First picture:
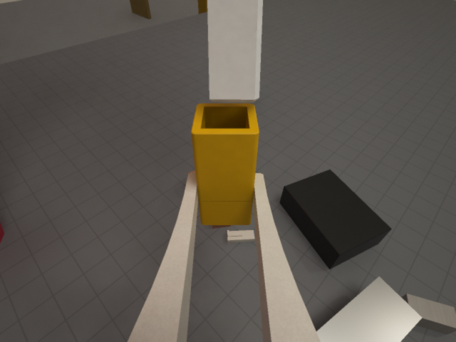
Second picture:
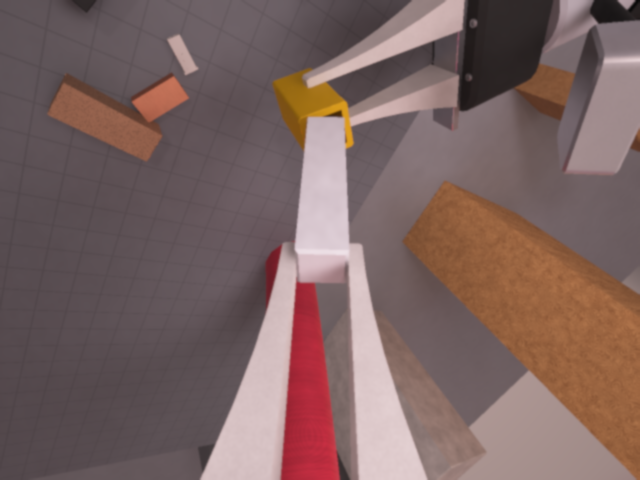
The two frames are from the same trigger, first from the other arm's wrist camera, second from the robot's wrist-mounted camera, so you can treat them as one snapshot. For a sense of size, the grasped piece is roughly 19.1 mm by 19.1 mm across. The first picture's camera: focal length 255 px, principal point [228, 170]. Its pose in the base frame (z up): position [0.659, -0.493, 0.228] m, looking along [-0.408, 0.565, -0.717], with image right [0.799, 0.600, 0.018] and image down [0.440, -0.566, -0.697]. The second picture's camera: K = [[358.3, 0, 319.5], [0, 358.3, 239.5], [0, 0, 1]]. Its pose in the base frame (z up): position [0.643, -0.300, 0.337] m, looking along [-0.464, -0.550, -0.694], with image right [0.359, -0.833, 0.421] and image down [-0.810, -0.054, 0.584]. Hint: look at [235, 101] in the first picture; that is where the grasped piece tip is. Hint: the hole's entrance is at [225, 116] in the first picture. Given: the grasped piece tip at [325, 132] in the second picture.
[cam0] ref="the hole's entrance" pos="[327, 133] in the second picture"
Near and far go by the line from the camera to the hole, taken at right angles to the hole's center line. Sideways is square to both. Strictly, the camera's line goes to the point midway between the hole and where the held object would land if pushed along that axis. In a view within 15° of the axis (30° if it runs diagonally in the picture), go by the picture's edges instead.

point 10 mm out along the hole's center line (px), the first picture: [225, 96]
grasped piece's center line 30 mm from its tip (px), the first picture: [236, 25]
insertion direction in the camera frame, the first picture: [0.00, 0.77, 0.64]
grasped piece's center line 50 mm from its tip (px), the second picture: [324, 190]
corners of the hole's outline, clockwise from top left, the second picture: [306, 122], [341, 109], [347, 142], [314, 155]
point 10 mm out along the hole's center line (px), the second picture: [333, 140]
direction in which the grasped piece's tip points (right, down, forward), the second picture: [0.03, -0.73, 0.68]
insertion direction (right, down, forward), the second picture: [-0.33, -0.64, 0.69]
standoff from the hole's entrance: 6.5 mm
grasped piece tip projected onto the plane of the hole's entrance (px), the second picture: [321, 127]
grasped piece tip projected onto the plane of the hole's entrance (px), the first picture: [235, 114]
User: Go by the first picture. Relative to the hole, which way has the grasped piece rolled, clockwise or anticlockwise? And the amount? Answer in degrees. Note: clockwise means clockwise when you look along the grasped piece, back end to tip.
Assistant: clockwise, 12°
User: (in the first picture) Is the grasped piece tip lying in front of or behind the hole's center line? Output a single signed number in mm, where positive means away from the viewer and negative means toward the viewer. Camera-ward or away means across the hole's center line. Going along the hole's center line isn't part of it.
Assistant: 2.6
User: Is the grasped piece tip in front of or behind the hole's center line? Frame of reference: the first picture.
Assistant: behind
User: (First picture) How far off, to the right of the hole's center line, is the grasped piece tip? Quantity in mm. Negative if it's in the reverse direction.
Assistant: 4.7
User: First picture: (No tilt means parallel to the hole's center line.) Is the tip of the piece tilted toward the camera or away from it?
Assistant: toward
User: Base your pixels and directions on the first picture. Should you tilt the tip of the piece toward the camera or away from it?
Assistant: away
